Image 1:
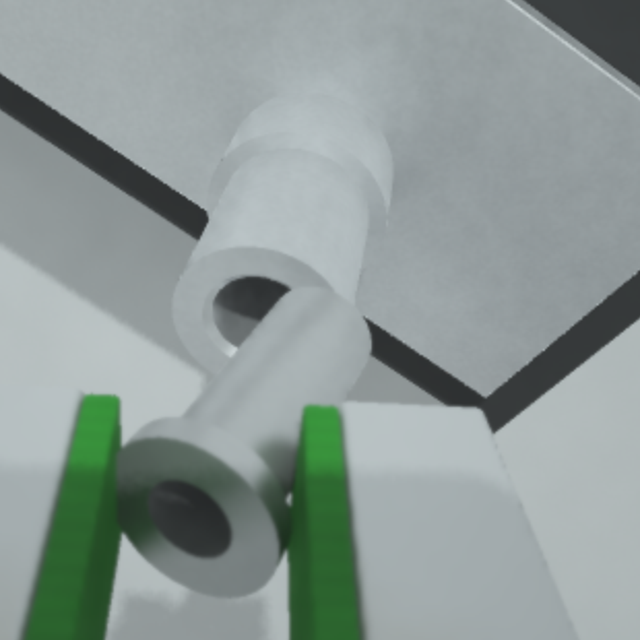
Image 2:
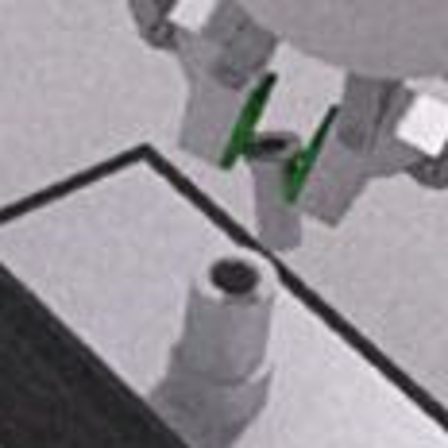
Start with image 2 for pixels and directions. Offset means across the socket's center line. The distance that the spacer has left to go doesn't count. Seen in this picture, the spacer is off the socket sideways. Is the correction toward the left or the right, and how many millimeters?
Toward the left, 7.8 mm
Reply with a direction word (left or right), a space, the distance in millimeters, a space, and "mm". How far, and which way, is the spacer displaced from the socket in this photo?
right 7.8 mm
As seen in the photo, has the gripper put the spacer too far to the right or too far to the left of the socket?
It has put it too far to the right.
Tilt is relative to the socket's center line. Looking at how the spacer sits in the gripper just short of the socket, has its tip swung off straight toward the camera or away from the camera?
Its tip has swung 7° toward the camera.
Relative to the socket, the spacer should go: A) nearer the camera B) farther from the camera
A
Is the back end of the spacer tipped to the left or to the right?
left
